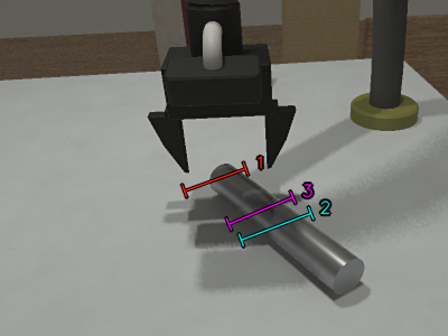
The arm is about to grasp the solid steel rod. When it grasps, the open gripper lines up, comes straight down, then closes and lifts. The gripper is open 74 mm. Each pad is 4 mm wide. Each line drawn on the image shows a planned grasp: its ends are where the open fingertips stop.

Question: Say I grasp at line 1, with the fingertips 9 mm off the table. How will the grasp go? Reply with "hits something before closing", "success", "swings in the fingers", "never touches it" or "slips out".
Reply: never touches it
